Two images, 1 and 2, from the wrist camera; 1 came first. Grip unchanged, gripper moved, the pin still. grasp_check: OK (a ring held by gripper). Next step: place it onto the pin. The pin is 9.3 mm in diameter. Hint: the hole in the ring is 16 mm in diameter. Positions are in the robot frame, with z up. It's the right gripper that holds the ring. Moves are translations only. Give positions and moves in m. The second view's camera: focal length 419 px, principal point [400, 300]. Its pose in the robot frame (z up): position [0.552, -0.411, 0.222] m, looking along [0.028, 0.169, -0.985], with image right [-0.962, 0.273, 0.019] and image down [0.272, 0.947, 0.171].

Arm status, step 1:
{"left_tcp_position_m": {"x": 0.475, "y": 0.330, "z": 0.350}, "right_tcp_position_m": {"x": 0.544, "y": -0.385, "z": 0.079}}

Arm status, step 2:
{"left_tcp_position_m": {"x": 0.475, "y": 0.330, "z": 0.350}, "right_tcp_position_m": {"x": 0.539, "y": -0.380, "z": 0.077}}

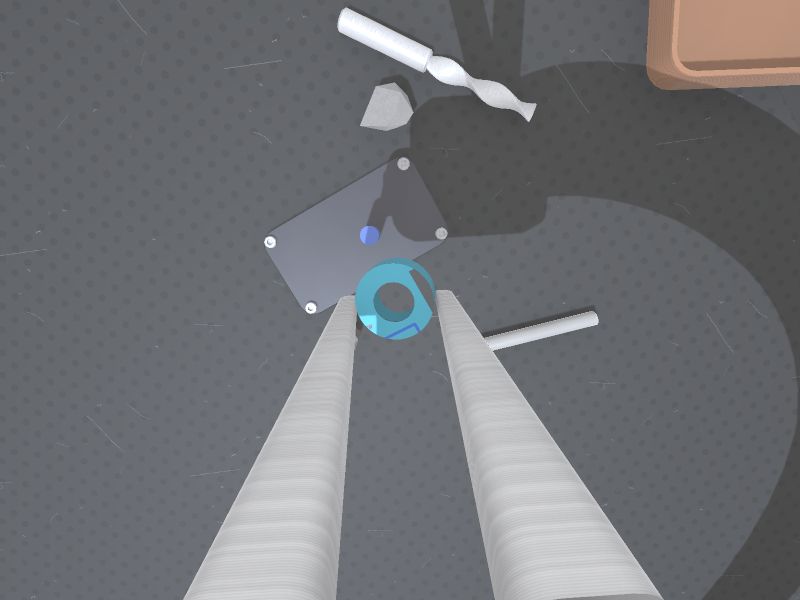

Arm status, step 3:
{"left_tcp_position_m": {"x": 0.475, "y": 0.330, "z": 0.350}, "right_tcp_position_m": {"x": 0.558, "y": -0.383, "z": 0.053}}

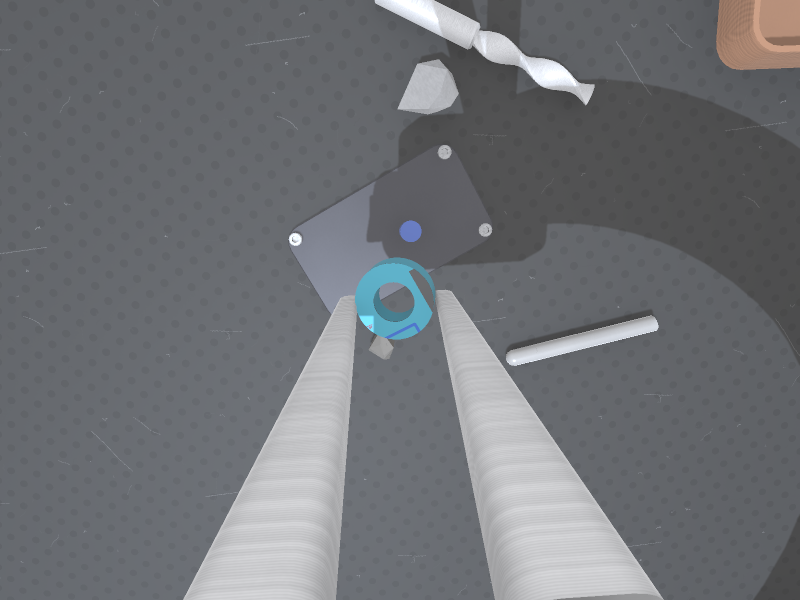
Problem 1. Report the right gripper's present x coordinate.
0.558 m

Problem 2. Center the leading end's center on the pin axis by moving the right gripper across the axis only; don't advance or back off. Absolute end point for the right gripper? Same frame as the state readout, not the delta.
{"x": 0.546, "y": -0.406, "z": 0.053}

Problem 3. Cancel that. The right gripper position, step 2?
{"x": 0.539, "y": -0.380, "z": 0.077}
